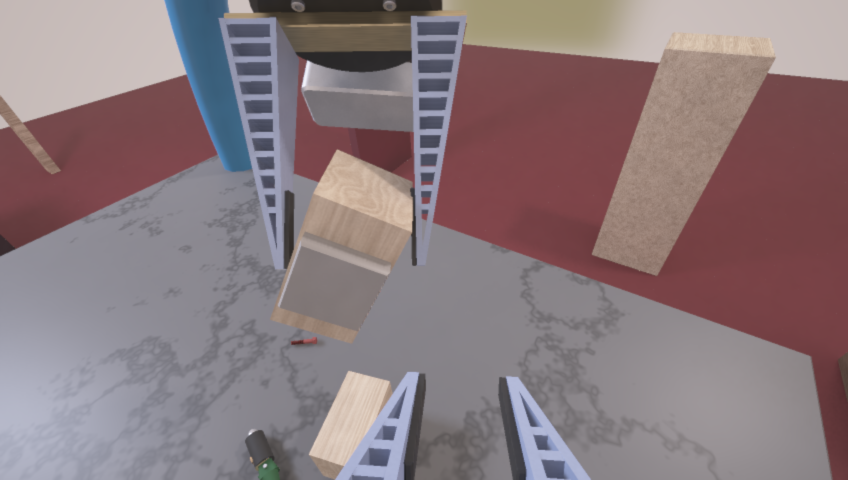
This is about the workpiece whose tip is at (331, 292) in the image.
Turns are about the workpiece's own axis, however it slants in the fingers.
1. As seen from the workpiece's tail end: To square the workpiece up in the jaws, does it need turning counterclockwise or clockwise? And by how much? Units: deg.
Clockwise, 26°
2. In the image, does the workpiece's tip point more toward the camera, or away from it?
Toward
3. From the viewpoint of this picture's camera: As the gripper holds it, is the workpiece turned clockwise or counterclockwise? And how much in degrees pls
Clockwise, 26°
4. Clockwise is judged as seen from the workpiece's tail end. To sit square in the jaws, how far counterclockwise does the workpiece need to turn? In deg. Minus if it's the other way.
-26
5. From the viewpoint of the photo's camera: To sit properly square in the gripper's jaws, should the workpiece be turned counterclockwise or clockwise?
Counterclockwise
